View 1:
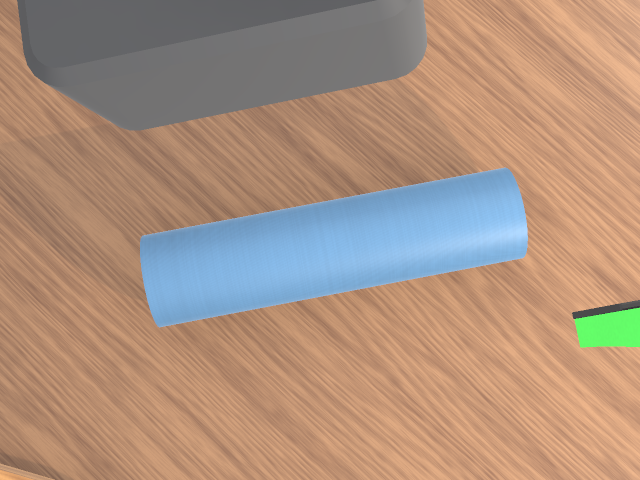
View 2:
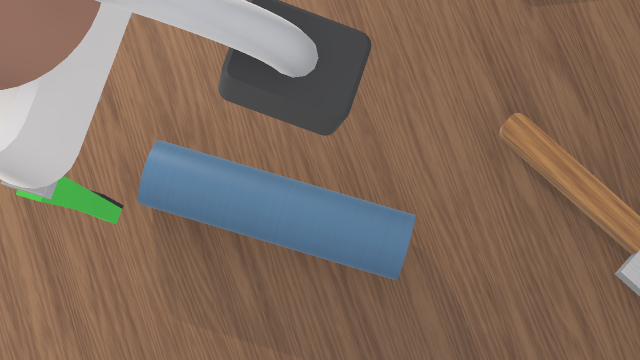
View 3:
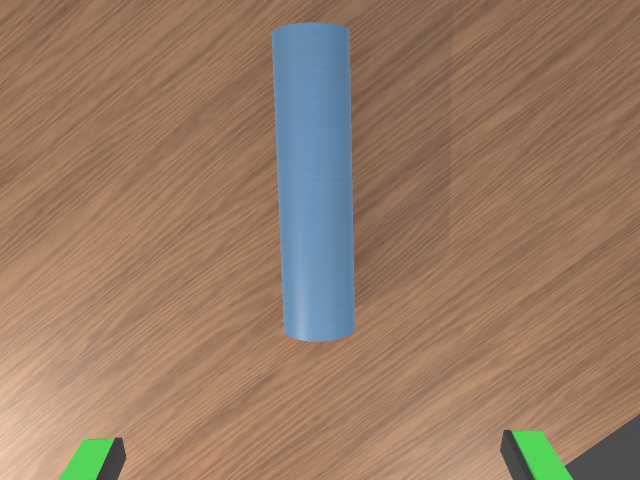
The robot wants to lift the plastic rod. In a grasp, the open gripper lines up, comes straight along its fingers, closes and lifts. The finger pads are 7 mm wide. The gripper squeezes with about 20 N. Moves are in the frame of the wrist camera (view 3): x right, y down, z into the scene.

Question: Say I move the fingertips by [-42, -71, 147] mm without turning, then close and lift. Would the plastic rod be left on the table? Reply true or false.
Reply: true

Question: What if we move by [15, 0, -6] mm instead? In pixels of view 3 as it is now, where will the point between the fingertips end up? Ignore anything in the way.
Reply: [380, 453]

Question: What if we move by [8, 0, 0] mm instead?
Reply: [348, 443]

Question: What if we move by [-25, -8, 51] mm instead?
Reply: [242, 357]

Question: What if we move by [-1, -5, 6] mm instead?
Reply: [309, 414]

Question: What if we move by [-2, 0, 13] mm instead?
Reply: [307, 422]
